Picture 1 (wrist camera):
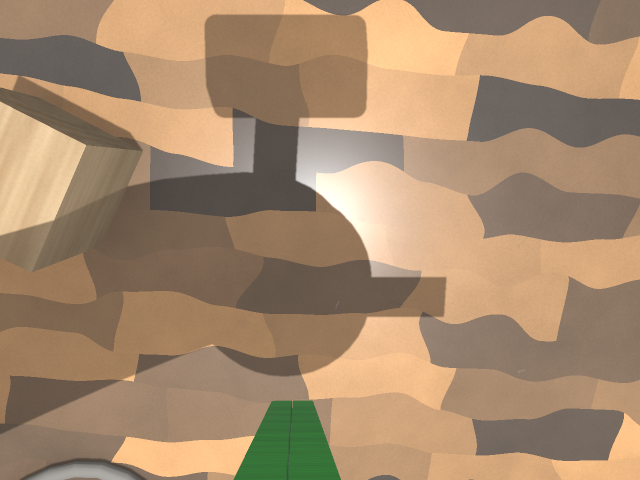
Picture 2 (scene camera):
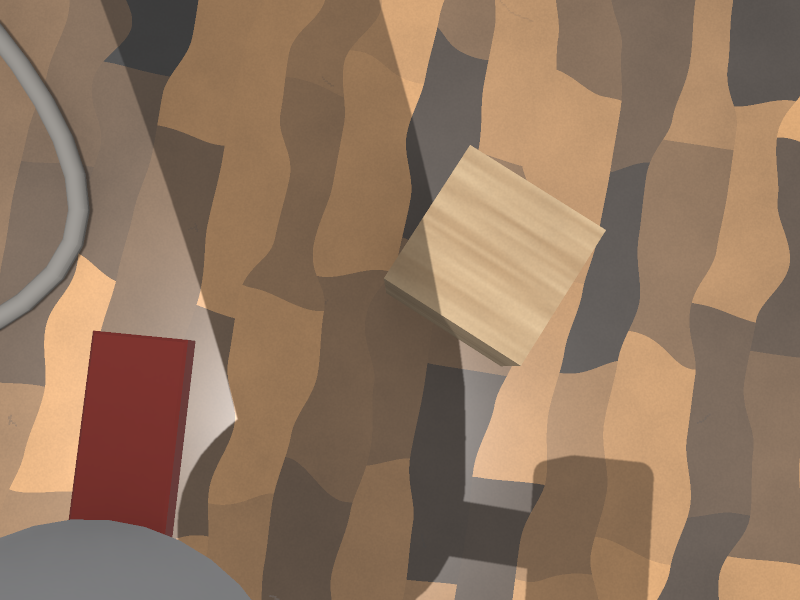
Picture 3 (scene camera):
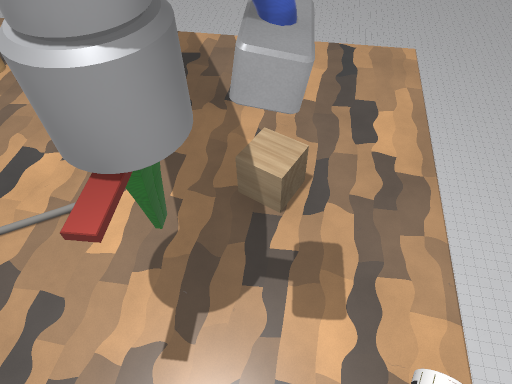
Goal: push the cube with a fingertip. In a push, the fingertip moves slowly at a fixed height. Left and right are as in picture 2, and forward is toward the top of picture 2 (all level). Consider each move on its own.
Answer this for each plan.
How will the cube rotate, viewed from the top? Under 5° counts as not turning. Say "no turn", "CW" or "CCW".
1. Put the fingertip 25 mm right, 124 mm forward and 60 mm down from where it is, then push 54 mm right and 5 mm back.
CW
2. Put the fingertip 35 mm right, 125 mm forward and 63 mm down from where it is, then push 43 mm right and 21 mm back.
CW
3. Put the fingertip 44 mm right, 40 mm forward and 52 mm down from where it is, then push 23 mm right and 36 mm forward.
no turn
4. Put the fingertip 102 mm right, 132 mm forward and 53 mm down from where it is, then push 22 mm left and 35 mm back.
no turn
